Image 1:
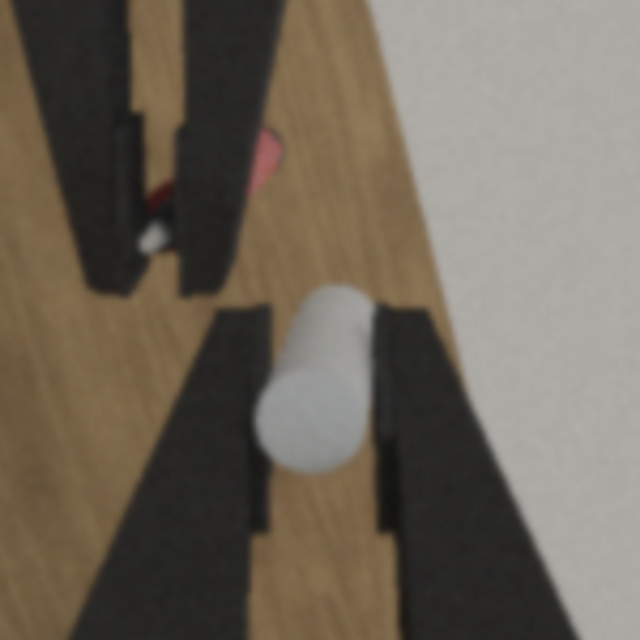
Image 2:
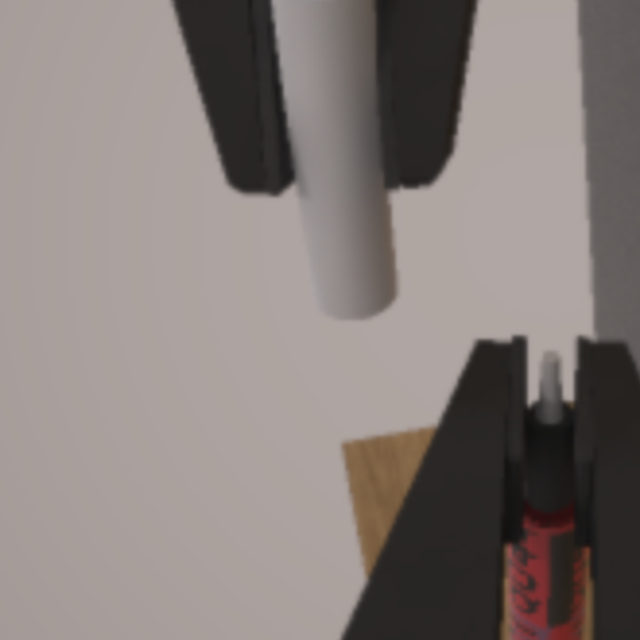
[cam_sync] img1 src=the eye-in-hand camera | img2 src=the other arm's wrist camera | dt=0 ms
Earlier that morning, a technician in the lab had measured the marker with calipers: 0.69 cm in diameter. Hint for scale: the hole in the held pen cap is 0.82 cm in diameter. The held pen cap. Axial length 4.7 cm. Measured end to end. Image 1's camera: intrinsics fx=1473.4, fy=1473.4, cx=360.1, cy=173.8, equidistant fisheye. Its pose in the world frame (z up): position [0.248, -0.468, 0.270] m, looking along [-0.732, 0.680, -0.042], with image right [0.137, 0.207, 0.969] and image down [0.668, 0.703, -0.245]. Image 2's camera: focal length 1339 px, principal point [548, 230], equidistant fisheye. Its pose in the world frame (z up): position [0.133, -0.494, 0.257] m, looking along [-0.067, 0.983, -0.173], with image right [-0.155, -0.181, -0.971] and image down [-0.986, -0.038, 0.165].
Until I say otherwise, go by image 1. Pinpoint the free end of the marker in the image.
[147, 244]
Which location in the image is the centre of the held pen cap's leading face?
[336, 325]
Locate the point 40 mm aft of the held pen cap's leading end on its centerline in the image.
[315, 403]
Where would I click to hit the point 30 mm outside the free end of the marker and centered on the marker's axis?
[100, 284]
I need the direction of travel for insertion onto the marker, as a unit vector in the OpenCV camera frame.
[0.04, -0.11, 0.99]
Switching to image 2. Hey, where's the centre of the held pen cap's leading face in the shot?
[355, 292]
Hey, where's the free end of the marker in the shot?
[551, 356]
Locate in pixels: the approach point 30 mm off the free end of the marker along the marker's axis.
[553, 161]
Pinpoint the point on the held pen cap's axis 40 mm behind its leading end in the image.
[325, 28]
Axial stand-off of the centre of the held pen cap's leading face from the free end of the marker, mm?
0.1 mm
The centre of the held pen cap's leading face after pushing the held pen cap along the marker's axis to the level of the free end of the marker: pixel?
[355, 293]
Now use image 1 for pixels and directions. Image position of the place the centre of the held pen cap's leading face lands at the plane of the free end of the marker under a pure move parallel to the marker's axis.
[336, 325]
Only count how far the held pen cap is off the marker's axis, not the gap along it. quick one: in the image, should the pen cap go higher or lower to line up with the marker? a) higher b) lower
a
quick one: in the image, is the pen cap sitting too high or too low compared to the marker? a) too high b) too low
b
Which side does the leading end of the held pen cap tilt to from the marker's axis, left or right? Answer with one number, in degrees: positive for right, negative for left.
0
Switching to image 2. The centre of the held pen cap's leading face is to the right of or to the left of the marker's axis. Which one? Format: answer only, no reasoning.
left
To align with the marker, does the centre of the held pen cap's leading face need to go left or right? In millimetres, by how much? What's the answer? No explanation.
right, 24.1 mm
